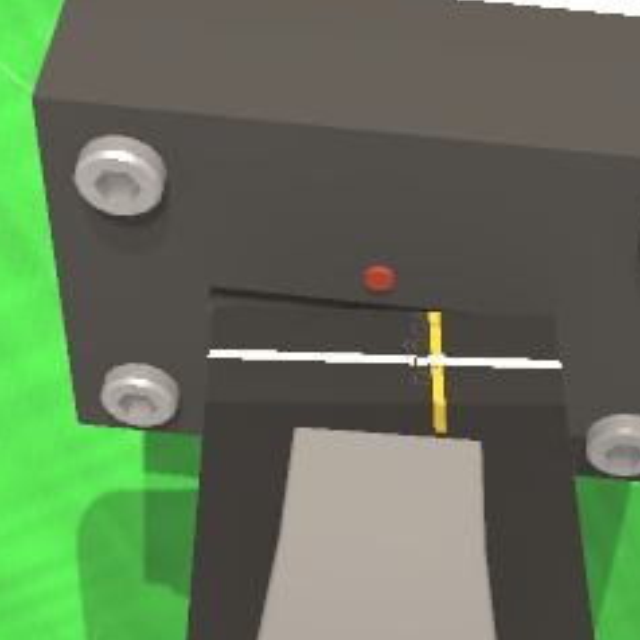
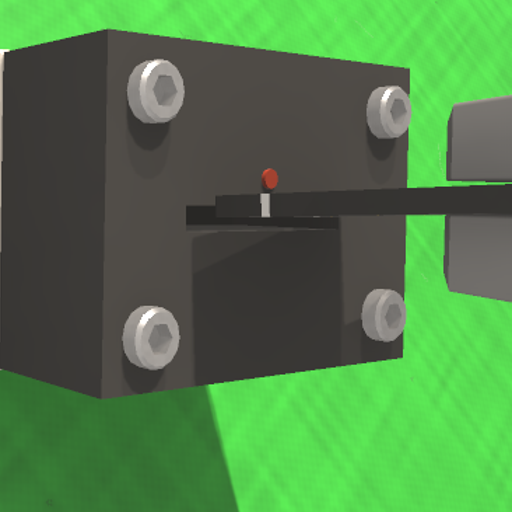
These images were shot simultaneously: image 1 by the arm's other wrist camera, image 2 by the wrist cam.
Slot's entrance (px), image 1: (376, 315)
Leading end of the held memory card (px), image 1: (383, 318)
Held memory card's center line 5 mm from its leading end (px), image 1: (384, 370)
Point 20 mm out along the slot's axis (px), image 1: (350, 548)
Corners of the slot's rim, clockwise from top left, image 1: (206, 286), (548, 321), (543, 344), (207, 310)
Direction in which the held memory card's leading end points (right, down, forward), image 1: [0.00, -0.74, 0.68]
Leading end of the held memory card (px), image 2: (282, 206)
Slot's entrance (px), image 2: (267, 218)
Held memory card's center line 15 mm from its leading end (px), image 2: (458, 202)
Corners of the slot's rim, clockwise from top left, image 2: (186, 205), (338, 205), (338, 229), (185, 232)
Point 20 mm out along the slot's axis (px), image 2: (498, 226)
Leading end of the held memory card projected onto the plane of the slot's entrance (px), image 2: (270, 206)
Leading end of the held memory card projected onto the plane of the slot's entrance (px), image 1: (384, 305)
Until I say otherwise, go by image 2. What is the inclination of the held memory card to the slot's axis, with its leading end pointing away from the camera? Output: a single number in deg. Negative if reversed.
-5
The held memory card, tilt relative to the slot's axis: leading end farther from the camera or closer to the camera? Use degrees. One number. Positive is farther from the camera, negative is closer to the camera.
-5
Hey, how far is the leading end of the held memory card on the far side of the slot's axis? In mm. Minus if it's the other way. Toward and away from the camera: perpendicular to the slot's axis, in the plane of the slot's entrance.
0.5
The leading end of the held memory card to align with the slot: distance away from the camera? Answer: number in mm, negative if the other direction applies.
-0.5
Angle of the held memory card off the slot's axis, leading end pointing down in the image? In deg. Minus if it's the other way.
3
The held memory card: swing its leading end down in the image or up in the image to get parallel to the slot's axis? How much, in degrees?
Up, 3 degrees
